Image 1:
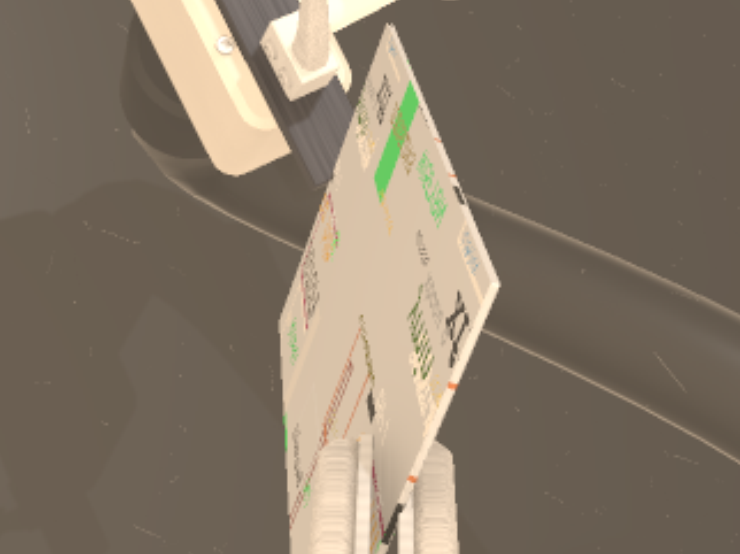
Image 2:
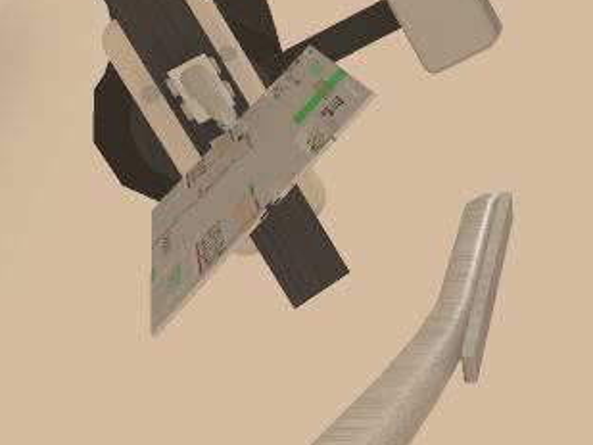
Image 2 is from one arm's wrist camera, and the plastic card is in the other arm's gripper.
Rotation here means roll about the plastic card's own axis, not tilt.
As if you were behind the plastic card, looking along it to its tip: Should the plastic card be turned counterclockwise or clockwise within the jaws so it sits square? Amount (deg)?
counterclockwise, 19°

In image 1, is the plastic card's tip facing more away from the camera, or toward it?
away
